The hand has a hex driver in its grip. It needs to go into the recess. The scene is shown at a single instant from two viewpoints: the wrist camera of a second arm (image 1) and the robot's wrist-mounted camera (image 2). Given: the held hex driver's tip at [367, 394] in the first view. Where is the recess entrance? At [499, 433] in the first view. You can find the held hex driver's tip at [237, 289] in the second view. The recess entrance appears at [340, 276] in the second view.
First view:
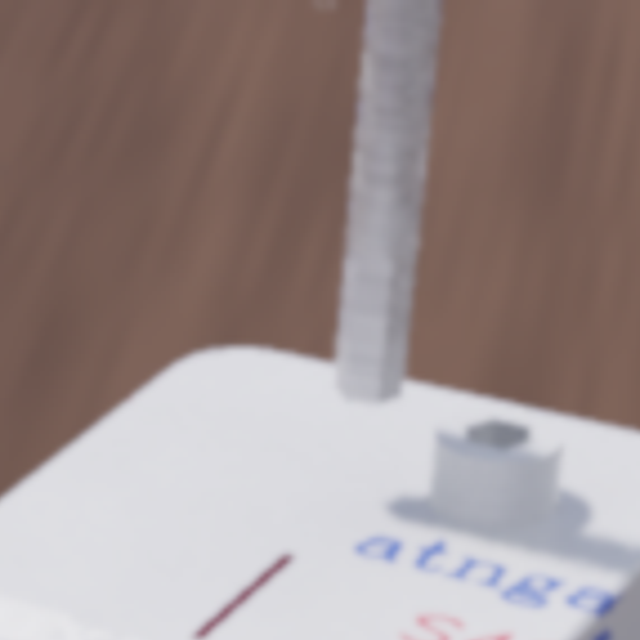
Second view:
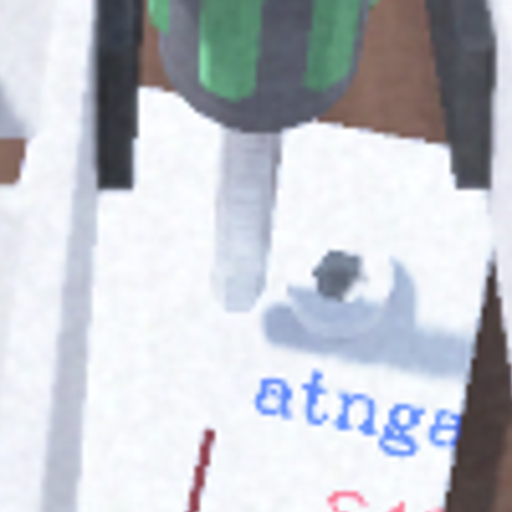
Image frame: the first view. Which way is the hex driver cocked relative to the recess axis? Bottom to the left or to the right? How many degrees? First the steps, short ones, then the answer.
Bottom at [367, 394]
20 mm back along its center line: [396, 91]
If it were straight, that would be at [388, 94]
The difference has a component of 8.0 px to the right
At about 16.38 px/mm, that's 8.0 / 16.38 = 0.5 mm
Its rear end leans asin(0.5 / 20) = 1° that way, so its bottom points to the left
Answer: Left, 1°
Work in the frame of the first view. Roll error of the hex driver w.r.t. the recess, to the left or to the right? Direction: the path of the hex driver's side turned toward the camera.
Right
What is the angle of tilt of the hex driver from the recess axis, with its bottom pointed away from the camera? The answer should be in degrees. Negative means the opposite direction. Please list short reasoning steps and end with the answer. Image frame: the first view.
If it were straight, the hex driver would be seen about 66° from end-on
It's seen about 68° from end-on
Its rear end leans 68 - 66 = 2° further from the camera, so its bottom points nearer to the camera
Answer: -2
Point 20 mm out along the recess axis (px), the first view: [525, 135]
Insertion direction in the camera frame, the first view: [0.02, 0.84, 0.55]
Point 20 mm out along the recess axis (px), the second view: [351, 206]
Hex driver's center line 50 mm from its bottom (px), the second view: [258, 60]
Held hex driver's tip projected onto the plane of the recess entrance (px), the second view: [237, 296]
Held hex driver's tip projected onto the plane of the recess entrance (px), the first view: [365, 427]
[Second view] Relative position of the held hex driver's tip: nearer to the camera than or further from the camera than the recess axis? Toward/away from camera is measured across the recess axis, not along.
Nearer
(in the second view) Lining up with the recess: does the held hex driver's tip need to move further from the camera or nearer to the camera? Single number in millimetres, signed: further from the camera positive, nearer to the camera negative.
+2.6
